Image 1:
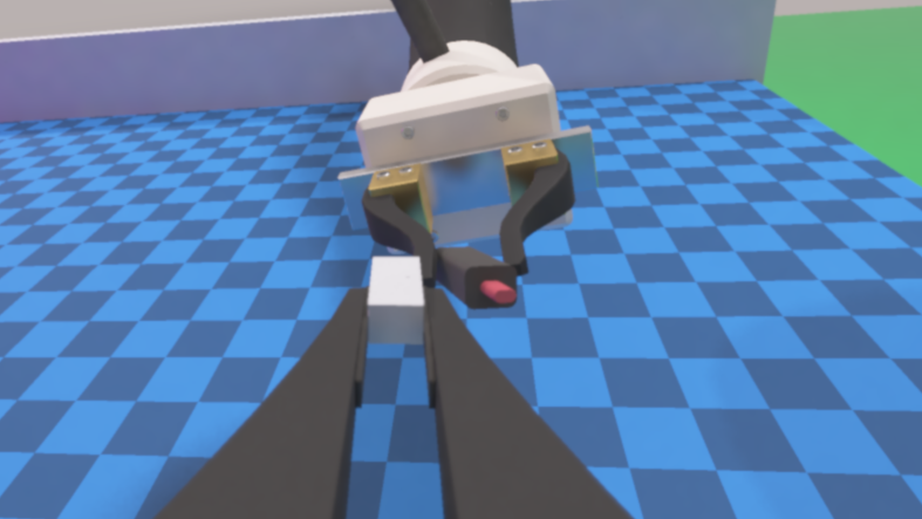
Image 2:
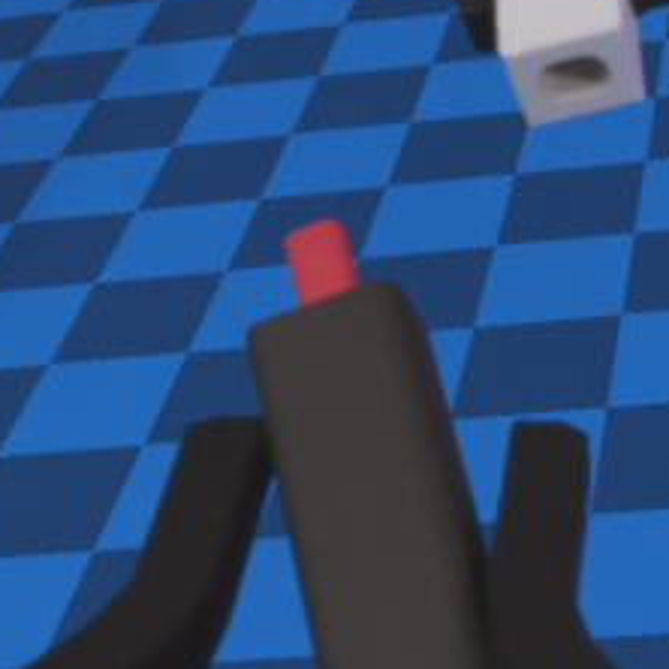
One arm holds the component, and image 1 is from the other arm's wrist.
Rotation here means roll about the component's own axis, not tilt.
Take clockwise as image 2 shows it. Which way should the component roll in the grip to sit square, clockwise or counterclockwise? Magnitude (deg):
10 degrees clockwise

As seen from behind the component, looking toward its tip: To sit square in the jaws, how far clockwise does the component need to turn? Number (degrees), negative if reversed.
10

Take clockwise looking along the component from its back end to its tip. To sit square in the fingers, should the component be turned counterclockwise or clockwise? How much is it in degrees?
10 degrees clockwise

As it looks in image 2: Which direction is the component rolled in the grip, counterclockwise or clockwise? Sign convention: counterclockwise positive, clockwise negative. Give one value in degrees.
10

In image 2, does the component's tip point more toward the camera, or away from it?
Away
